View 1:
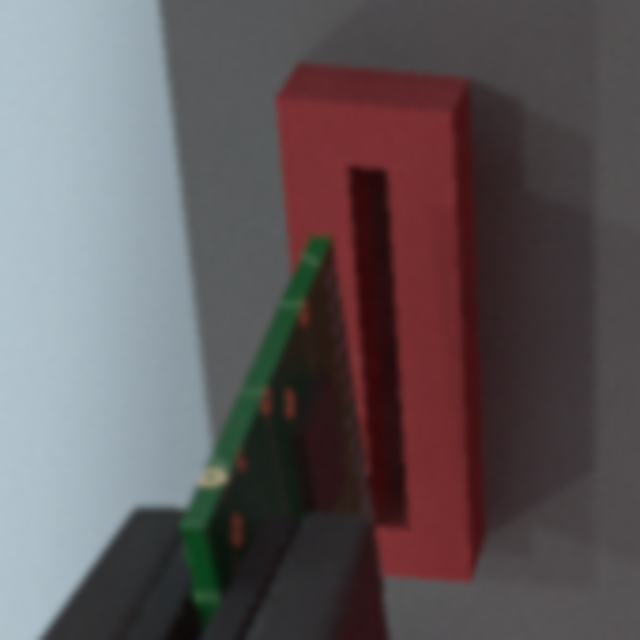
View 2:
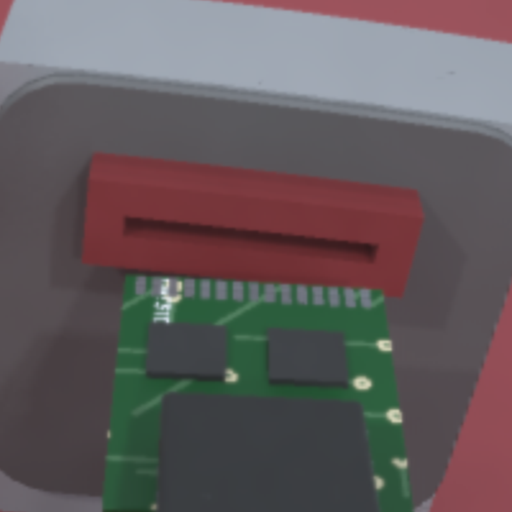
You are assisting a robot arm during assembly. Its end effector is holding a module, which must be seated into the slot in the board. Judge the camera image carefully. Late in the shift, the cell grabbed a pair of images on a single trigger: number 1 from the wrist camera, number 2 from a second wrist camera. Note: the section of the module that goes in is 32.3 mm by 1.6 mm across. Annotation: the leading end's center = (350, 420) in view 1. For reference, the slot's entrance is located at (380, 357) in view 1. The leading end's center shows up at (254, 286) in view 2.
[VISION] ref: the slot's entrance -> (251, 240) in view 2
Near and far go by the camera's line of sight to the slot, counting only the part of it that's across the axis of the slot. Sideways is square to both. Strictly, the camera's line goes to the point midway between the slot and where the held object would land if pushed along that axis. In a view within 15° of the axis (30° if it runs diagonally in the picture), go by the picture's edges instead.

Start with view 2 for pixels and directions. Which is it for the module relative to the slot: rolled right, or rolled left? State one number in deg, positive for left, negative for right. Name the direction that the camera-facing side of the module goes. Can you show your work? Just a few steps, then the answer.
Across its leading end, its midline runs from (125, 278) to (381, 293)
Matched to the slot, that would run from (126, 272) to (379, 299)
So it's rolled about 4° left
Final answer: 4
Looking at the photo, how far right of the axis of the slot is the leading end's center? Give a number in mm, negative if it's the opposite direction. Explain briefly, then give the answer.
Leading end at (254, 286), slot at (251, 240)
Gap along the axis ≈ 10.3 mm
Pushed straight in, it lands at (252, 239)
Its miss has a component of 1.4 px right
Scale that way ≈ 7.56 px/mm
Offset = 1.4 / 7.56 = 0.2 mm
Final answer: 0.2
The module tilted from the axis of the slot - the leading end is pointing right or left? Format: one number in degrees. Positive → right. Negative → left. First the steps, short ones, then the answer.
Leading end at (254, 286)
10 mm back along its center line: (255, 338)
If it were straight, that would be at (256, 335)
The difference has a component of 0.7 px left
At about 8.39 px/mm, that's 0.7 / 8.39 = 0.1 mm
Its back end leans asin(0.1 / 10) = 1° that way, so its leading end points right
Final answer: 1
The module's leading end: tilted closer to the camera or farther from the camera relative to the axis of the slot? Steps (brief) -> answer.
Leading end at (254, 286)
10 mm back along its center line: (255, 338)
If it were straight, that would be at (256, 335)
The difference has a component of 2.5 px farther from the camera
At about 6.53 px/mm, that's 2.5 / 6.53 = 0.4 mm
Its back end leans asin(0.4 / 10) = 2° that way, so its leading end points closer to the camera
Final answer: closer
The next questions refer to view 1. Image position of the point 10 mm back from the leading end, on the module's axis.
(324, 490)
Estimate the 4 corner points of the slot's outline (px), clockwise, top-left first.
(347, 165), (388, 168), (409, 530), (372, 527)
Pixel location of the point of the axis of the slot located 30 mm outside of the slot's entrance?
(287, 566)
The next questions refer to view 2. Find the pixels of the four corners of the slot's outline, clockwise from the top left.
(124, 216), (378, 244), (373, 263), (122, 236)
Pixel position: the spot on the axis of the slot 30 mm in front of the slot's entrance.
(256, 390)
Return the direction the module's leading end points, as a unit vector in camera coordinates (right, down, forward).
[-0.01, -0.66, 0.75]
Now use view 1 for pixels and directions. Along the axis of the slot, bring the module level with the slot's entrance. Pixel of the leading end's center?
(379, 355)
